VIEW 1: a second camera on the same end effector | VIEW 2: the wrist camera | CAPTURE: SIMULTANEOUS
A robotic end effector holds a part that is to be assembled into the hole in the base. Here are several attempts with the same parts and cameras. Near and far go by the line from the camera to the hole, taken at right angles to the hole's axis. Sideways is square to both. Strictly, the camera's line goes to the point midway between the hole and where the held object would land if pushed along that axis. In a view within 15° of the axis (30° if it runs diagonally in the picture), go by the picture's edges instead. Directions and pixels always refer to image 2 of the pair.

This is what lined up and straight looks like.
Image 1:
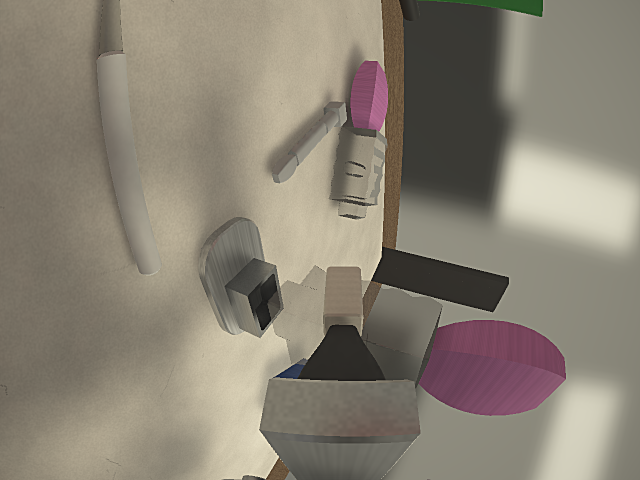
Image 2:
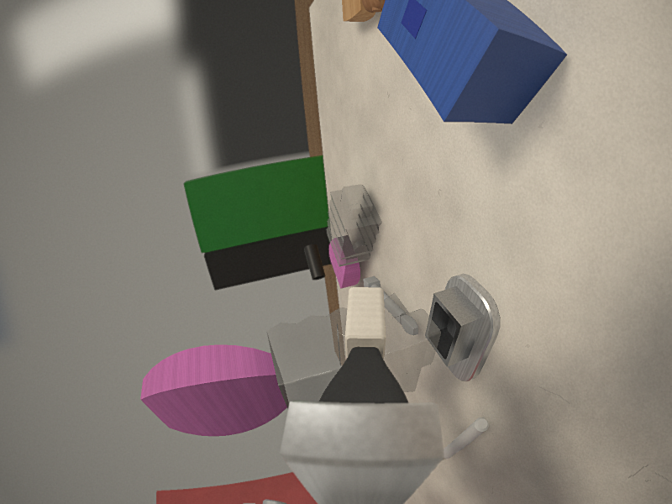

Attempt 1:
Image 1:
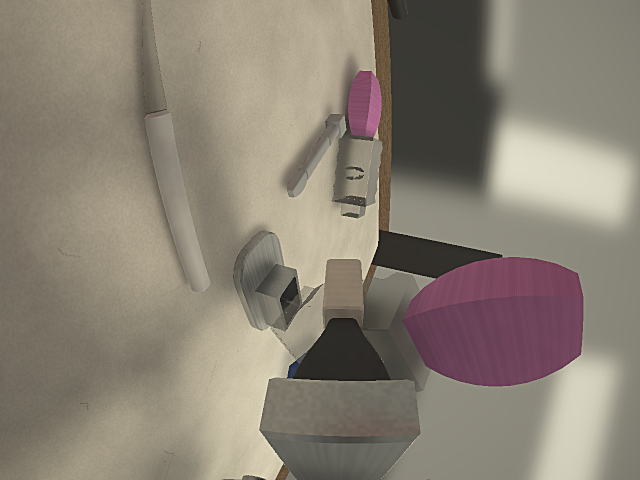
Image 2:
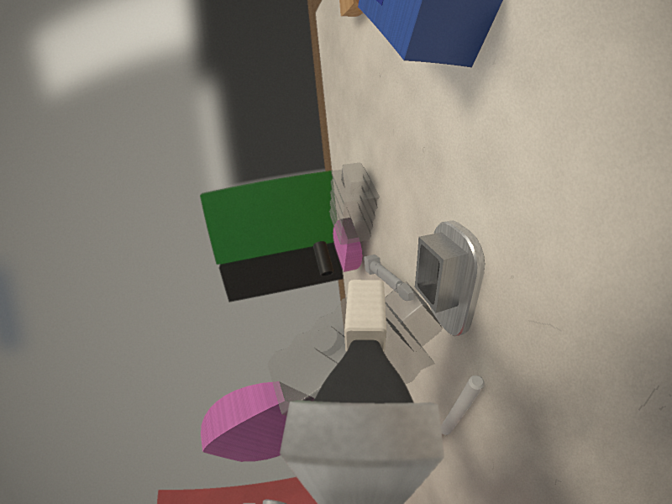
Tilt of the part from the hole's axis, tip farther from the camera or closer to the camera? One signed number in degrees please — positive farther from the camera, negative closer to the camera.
-19
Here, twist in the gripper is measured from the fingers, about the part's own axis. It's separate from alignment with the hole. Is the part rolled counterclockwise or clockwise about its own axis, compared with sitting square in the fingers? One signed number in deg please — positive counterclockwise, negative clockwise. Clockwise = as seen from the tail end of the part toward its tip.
2
